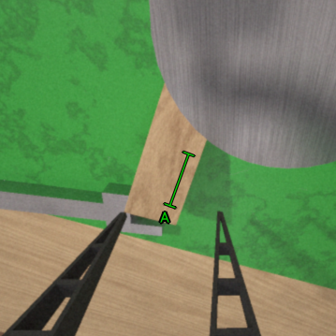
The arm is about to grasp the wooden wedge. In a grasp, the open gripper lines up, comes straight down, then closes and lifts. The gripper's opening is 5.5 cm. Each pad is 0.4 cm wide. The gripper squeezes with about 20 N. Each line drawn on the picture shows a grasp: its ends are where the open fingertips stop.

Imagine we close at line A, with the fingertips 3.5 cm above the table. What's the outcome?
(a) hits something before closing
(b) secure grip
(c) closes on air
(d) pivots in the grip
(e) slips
a
